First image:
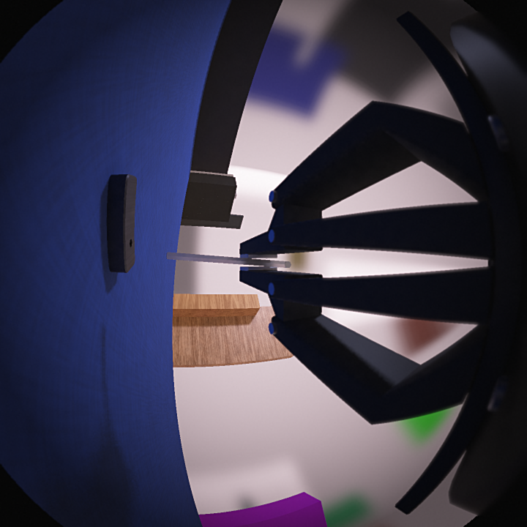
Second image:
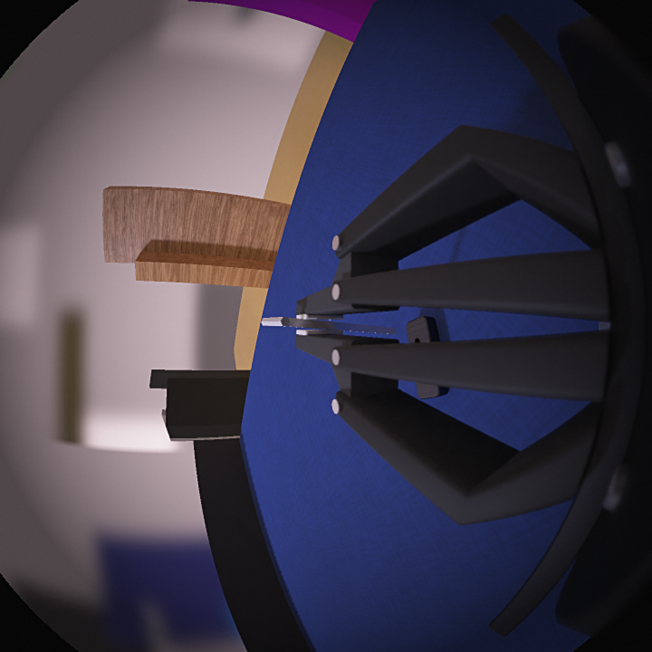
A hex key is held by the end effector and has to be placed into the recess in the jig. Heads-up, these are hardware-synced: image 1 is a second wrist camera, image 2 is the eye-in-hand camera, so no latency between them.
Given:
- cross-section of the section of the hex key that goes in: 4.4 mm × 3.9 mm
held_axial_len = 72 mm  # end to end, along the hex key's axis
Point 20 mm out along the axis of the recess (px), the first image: (163, 244)
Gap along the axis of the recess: 22.2 mm
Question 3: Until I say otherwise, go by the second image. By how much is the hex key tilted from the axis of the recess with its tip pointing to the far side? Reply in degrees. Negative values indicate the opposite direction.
4.6
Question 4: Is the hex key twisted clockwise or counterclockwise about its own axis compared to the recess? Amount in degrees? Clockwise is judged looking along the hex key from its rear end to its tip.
Unclear from this view: probably between 37.0° clockwise and 10.0° counterclockwise. A closer look or another angle would help.
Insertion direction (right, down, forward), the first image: [-0.94, -0.03, -0.34]
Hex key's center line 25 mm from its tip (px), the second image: (362, 328)
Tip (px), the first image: (166, 255)
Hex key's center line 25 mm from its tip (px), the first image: (210, 258)
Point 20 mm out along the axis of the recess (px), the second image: (395, 341)
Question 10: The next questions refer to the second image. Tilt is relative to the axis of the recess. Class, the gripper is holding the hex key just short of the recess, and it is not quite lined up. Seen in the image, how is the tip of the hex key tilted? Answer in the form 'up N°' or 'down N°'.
down 2.0°
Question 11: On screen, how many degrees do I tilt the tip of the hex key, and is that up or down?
2.0°, up
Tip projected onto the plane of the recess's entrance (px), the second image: (418, 331)
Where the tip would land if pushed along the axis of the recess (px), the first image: (129, 254)
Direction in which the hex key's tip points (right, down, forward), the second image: [0.84, 0.07, 0.54]
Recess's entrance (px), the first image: (130, 243)
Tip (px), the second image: (394, 331)
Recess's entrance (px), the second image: (417, 341)
